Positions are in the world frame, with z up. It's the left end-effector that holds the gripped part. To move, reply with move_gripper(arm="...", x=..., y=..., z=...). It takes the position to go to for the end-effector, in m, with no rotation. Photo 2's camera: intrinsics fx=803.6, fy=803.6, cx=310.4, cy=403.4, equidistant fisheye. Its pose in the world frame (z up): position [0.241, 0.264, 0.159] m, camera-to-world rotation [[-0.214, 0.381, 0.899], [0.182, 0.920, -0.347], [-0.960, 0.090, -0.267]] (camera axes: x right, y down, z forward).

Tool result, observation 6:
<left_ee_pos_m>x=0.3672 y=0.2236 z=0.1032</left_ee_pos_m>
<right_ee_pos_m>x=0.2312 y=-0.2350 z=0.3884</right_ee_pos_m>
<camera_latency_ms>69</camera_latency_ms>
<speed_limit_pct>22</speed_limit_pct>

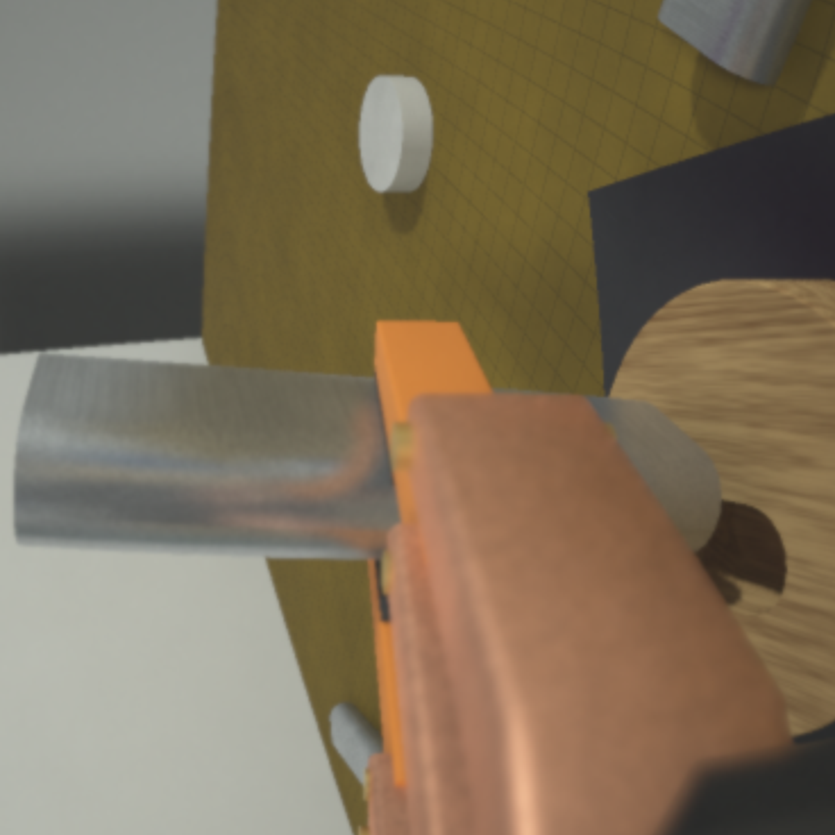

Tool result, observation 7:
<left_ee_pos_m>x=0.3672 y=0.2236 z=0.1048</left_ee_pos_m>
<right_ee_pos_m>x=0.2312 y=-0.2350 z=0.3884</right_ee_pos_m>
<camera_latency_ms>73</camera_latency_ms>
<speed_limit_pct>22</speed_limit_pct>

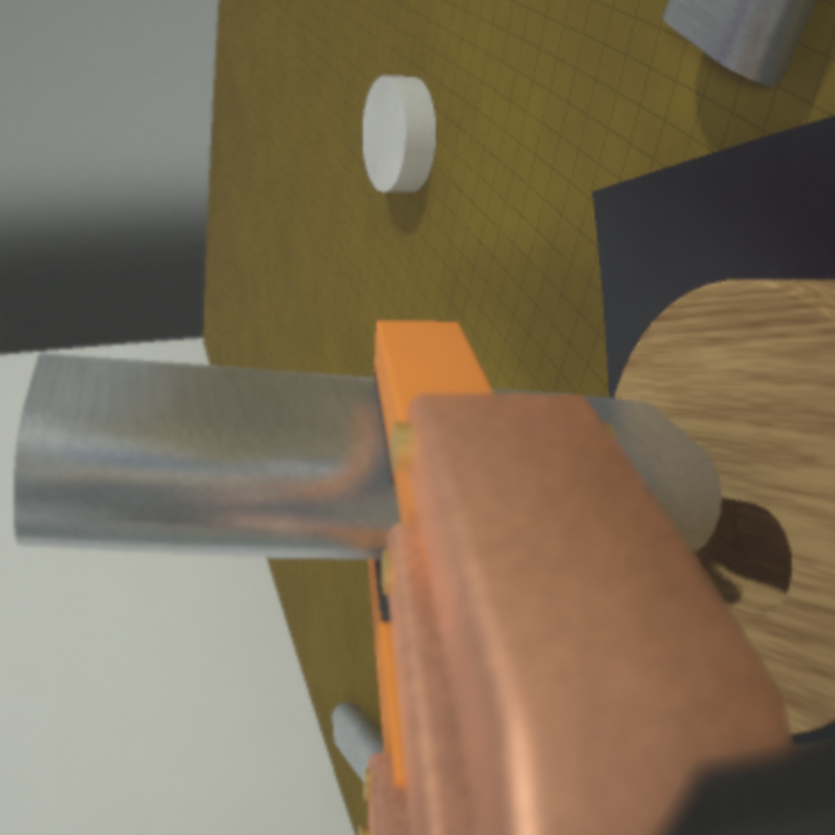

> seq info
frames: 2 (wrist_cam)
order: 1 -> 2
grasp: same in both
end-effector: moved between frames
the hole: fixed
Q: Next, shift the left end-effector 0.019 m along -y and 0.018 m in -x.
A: move_gripper(arm="left", x=0.3492, y=0.2046, z=0.1048)
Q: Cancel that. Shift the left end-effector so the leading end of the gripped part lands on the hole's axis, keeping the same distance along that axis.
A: move_gripper(arm="left", x=0.3693, y=0.2410, z=0.1048)
